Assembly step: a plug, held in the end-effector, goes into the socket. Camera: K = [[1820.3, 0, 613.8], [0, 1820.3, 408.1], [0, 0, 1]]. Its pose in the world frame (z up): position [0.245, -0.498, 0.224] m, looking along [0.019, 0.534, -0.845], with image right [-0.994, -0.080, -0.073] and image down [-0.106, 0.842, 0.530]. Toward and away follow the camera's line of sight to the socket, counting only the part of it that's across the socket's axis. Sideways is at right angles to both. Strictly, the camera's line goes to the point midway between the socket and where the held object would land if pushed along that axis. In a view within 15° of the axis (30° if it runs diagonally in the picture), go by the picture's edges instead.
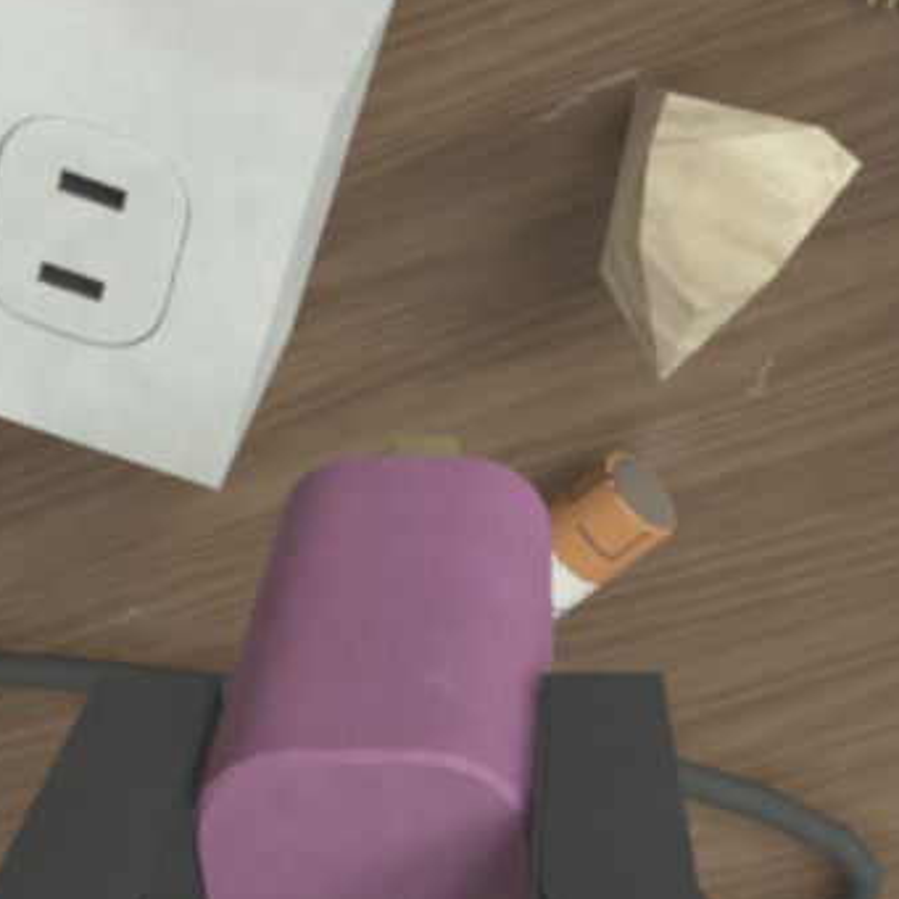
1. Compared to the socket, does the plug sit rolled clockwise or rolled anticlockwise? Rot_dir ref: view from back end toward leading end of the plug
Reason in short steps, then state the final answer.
Across its leading end, its midline runs from x=404, y=488 to x=461, y=487
Matched to the socket, that would run from x=405, y=479 to x=459, y=496
So it's rolled about 21° anticlockwise
So: Anticlockwise
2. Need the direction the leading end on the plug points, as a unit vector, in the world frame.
[0.07, 0.05, -1.00]
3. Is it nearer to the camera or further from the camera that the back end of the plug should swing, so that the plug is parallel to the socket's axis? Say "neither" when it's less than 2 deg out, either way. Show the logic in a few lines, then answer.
If it were straight, the plug would be seen about 36° from end-on
It's seen about 32° from end-on
Its back end leans 36 - 32 = 4° nearer to the camera, so its leading end points further from the camera
So: Further
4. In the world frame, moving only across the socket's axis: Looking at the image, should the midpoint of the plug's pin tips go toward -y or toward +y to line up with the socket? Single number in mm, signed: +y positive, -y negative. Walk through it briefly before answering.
Move to the right ≈ -47.4 mm, along [-0.92, 0.38, 0.00]
Move further from the camera ≈ 1.8 mm, along [0.38, 0.92, 0.00]
y: -47.4 × 0.38 + 1.8 × 0.92 = -16.4 mm
So: -16.4
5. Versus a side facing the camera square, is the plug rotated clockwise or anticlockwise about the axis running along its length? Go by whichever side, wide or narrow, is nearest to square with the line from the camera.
Anticlockwise
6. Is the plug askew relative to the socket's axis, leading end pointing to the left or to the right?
Left
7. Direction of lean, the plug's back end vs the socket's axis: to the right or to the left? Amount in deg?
3 deg right
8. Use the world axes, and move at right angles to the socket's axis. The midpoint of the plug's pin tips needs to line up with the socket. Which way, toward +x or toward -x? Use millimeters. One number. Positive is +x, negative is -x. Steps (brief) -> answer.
Move to the right ≈ -47.4 mm, along [-0.92, 0.38, 0.00]
Move further from the camera ≈ 1.8 mm, along [0.38, 0.92, 0.00]
x: -47.4 × -0.92 + 1.8 × 0.38 = 44.3 mm
So: 44.3
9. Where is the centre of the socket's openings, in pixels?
x=81, y=236
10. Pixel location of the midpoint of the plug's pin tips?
x=432, y=487
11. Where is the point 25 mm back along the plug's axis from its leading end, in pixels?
x=411, y=620
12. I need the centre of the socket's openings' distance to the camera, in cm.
22.1 cm
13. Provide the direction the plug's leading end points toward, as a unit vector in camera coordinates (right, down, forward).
[0.00, -0.49, 0.87]
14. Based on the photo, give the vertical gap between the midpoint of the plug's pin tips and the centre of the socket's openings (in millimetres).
19.1
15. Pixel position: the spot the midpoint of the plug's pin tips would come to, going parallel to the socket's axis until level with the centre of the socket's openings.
x=457, y=397
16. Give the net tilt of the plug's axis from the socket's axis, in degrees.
5
